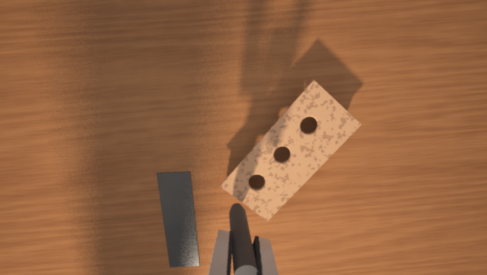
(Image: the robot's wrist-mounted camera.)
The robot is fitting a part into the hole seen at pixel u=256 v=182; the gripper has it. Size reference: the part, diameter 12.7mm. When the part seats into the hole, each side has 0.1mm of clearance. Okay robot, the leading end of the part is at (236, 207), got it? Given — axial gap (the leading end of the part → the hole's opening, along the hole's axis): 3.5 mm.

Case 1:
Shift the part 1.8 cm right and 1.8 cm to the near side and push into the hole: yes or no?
No. Swing the part's back end 4° left, pivoting on its tip. Then make that move, and guide it straight in.
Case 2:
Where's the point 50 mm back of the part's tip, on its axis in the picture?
(243, 258)
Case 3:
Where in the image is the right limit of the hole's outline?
(265, 181)
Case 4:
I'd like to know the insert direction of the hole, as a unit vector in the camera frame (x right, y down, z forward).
[-0.03, -0.25, 0.97]
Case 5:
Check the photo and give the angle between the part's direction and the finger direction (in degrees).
7°
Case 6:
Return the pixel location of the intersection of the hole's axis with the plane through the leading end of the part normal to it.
(257, 184)
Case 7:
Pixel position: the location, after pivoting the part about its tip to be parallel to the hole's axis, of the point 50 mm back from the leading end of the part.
(236, 256)
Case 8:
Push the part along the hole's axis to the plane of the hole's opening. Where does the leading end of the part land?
(236, 205)
